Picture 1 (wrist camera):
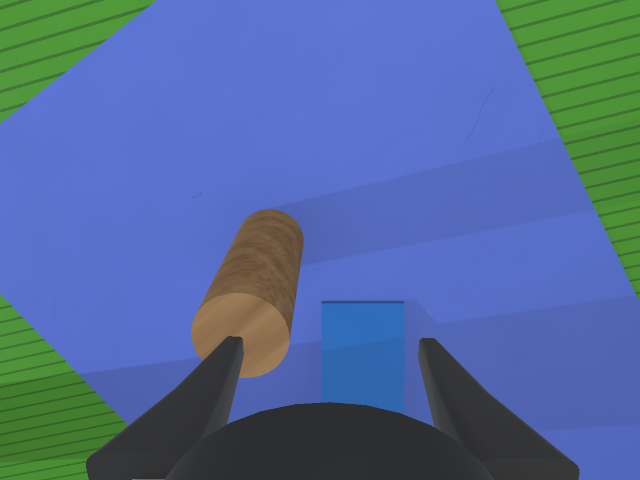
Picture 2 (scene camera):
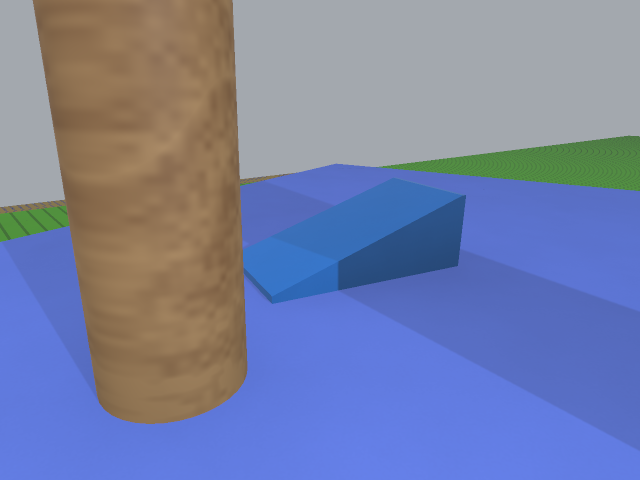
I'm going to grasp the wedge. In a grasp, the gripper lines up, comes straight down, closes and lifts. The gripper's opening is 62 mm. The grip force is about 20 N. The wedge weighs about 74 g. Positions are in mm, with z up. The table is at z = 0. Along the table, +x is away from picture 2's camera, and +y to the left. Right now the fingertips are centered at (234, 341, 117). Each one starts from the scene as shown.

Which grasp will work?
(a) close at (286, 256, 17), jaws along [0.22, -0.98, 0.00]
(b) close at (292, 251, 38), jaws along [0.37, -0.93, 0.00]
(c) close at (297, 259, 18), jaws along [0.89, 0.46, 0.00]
(c)

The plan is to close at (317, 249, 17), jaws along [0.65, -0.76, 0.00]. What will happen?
A finger hits the wedge on the way in.

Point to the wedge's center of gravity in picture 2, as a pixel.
(368, 236)

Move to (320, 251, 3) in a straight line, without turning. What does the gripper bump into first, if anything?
The cylinder

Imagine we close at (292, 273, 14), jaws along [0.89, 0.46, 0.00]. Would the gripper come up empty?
No.

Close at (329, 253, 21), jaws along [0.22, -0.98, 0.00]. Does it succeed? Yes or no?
No

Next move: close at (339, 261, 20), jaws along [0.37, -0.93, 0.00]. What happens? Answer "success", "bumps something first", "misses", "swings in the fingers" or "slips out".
misses

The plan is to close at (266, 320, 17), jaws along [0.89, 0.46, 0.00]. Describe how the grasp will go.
A finger hits the cylinder on the way in.

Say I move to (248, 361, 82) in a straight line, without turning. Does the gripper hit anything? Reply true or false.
true
